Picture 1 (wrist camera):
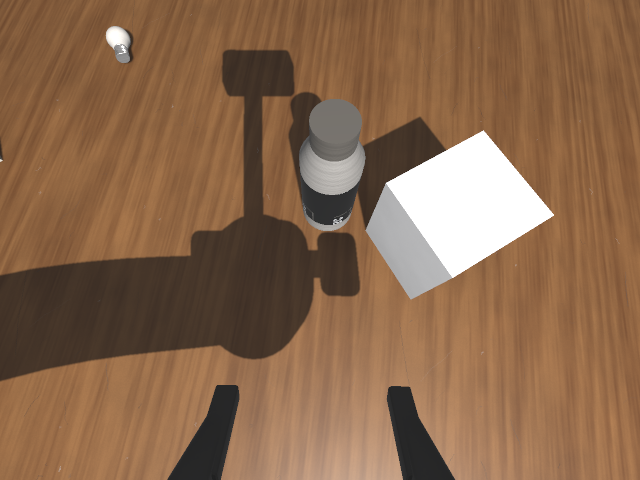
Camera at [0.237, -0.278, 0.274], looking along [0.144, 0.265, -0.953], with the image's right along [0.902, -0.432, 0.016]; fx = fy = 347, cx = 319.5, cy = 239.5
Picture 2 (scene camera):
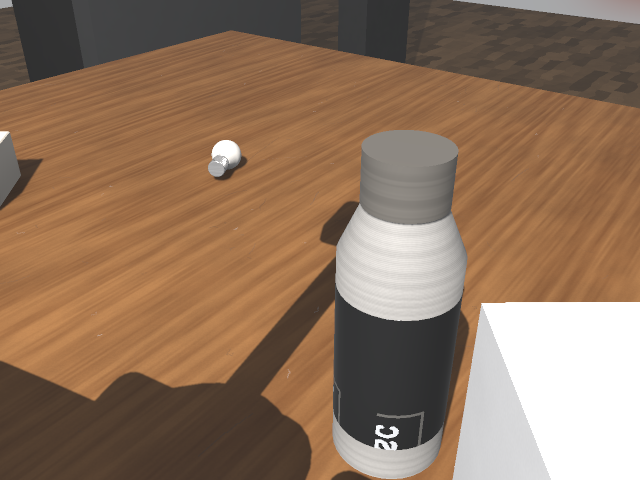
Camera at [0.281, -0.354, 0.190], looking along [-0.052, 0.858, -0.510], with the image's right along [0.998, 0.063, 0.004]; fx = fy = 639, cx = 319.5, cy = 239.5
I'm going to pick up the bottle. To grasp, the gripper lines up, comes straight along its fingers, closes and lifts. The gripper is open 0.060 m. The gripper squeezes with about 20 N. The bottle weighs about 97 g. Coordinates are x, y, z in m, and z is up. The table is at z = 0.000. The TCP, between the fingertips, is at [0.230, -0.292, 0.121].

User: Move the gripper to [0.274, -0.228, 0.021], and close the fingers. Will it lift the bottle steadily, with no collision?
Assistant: No.

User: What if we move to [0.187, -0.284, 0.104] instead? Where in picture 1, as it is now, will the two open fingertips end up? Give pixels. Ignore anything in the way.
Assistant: [149, 415] and [285, 415]

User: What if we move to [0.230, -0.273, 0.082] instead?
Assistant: [240, 346] and [354, 347]
